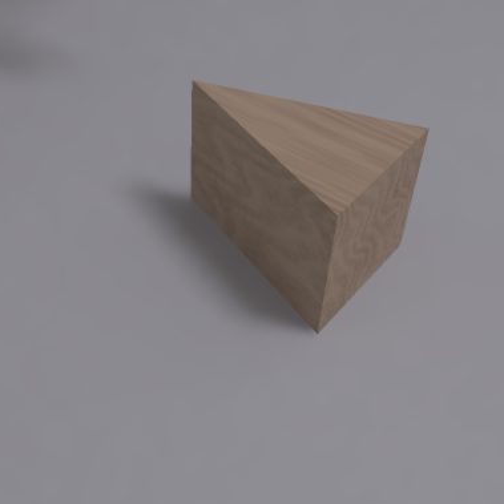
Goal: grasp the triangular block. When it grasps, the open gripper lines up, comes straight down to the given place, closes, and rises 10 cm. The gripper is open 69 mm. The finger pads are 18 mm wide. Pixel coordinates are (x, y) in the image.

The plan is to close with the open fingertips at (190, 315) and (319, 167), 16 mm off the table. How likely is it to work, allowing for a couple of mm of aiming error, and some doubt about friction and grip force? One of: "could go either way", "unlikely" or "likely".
likely
